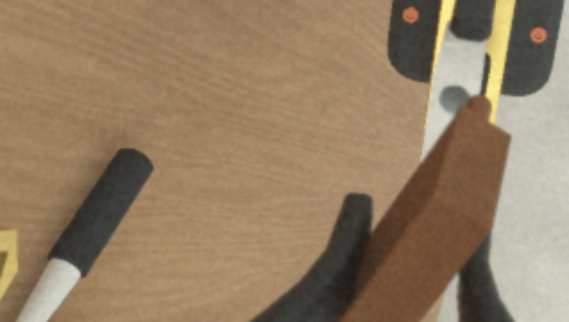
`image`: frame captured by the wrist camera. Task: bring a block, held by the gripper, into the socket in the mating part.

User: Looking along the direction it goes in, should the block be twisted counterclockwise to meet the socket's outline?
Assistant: Yes.

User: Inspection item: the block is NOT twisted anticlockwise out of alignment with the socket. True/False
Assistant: True

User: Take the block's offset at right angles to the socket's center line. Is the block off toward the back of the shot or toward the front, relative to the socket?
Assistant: Toward the front

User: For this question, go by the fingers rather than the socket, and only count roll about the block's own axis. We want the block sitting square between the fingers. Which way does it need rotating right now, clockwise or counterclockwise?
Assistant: It needs rotating counterclockwise, by 29°.

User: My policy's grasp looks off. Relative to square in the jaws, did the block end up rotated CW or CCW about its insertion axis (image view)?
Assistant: CW

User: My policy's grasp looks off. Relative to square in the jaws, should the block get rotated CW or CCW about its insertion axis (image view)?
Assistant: CCW

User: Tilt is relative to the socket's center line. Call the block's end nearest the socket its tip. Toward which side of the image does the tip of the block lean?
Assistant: Right

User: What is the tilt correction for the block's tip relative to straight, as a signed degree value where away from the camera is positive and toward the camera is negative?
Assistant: +4°

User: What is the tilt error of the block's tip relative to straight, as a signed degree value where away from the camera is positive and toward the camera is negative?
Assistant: -4°
